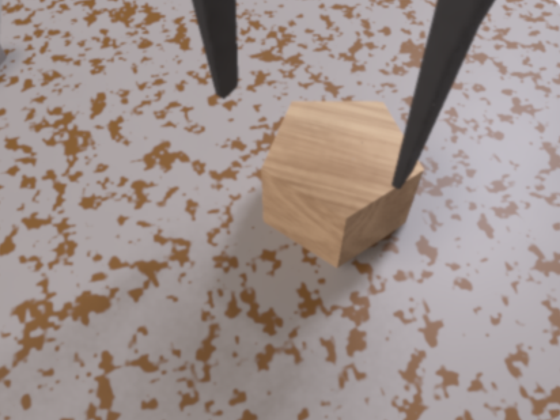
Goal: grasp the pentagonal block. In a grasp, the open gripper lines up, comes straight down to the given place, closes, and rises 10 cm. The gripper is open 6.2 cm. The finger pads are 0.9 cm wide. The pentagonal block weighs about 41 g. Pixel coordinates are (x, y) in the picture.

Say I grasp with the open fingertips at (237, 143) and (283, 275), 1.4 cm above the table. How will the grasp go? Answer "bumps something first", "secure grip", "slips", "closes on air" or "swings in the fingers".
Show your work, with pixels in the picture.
Way in: clear.
The fingers overlap it by 1.9 cm from their tips.
They meet a corner or a slope.
That's too steep for friction to hold.
Answer: slips
